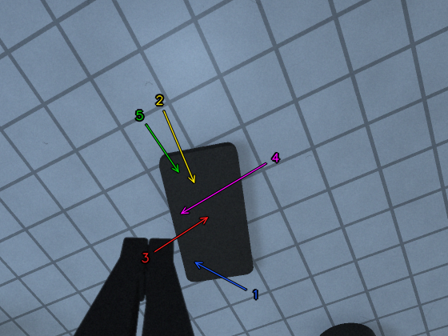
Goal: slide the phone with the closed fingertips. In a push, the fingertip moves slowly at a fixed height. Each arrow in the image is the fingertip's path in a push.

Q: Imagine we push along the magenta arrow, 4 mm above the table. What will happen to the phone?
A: It slides, and turns counterclockwise by about 40° (seen from above).
